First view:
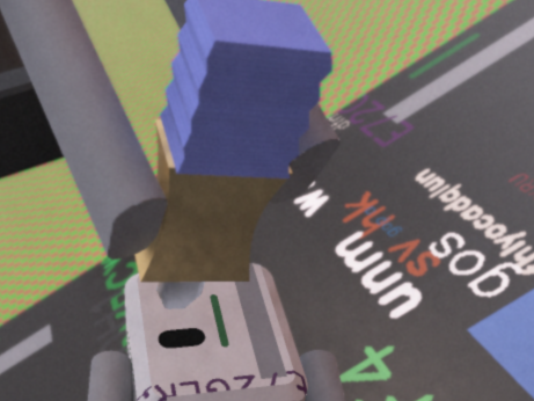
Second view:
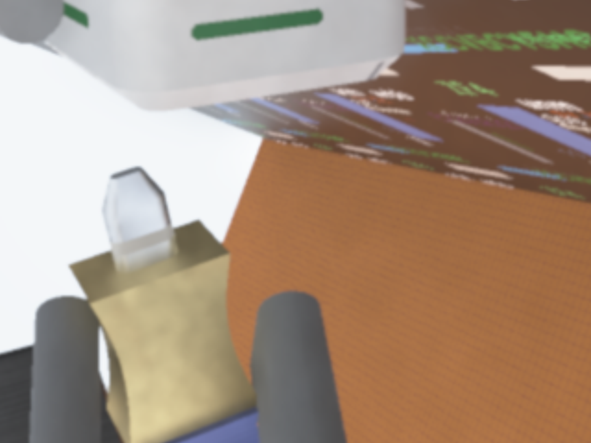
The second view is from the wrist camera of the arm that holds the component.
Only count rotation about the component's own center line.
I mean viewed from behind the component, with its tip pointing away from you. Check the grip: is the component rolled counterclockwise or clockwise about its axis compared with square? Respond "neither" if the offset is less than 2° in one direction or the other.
clockwise

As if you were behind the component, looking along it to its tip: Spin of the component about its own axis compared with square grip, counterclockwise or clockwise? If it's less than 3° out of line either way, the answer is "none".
clockwise

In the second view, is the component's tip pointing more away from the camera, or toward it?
toward

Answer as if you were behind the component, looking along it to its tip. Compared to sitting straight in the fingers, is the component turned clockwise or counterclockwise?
clockwise

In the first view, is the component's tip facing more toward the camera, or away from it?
away
